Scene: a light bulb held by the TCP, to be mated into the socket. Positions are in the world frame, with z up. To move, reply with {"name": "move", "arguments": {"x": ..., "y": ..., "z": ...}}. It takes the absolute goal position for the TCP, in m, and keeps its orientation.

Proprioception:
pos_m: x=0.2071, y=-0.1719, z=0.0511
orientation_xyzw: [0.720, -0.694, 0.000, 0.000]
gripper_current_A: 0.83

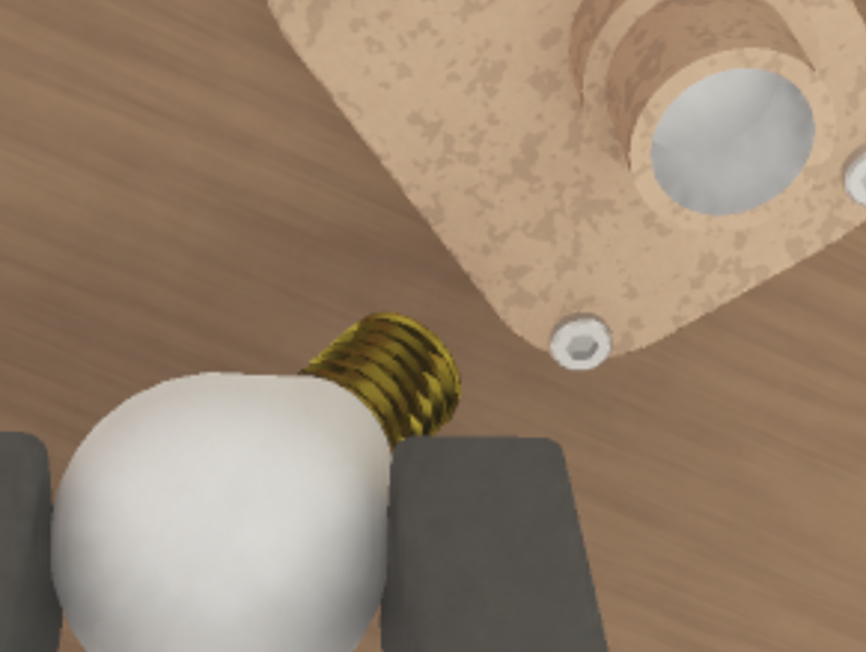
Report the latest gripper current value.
0.83 A
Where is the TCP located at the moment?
x=0.2071, y=-0.1719, z=0.0511
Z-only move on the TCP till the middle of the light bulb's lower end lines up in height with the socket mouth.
{"name": "move", "arguments": {"x": 0.2071, "y": -0.1719, "z": 0.0451}}
